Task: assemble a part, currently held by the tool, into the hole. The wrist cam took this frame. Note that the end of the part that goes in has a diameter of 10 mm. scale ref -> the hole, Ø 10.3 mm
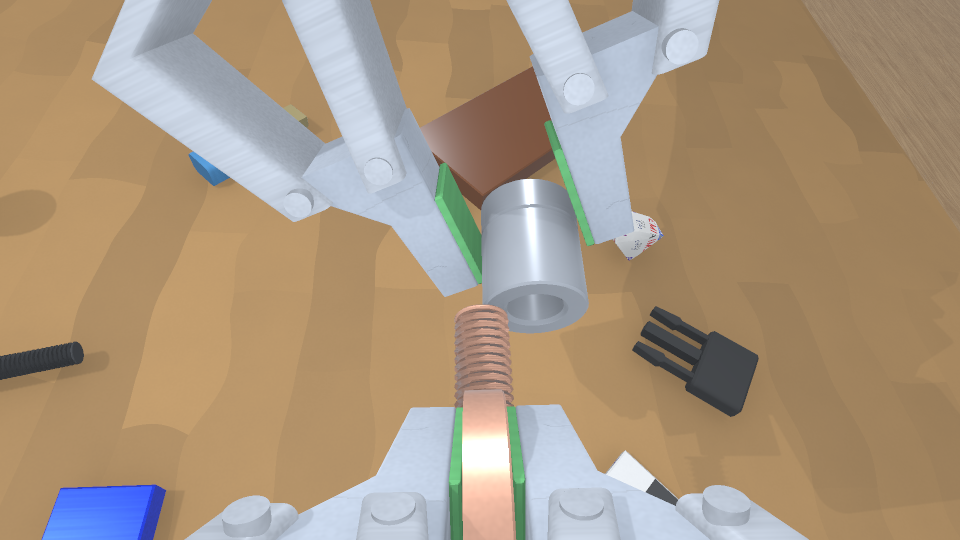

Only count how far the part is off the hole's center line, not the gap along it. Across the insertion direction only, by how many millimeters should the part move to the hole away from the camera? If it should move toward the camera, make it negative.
-0.9 mm

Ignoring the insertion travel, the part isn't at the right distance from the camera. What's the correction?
Bring it closer to the camera.

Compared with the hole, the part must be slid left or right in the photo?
Right
